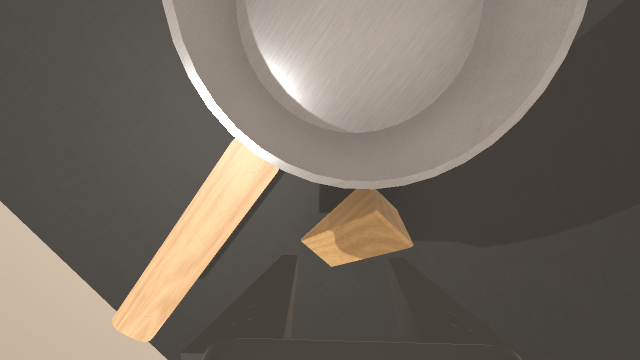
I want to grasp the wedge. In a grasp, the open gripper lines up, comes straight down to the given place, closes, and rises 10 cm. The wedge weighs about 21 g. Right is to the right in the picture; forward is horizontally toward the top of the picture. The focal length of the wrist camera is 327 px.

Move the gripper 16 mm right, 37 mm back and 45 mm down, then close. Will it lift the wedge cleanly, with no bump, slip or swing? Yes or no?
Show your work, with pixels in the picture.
Open fingertips: [332, 269] and [396, 271]
Their height above the table: 13 mm
Way in: clear.
Between the pads: nothing. They close 2 mm short of it.
Answer: No

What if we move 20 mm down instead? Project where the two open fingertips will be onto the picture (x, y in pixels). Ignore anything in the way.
[301, 237] and [379, 239]

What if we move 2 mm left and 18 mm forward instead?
[291, 223] and [383, 225]

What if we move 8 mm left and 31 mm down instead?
[287, 226] and [361, 228]
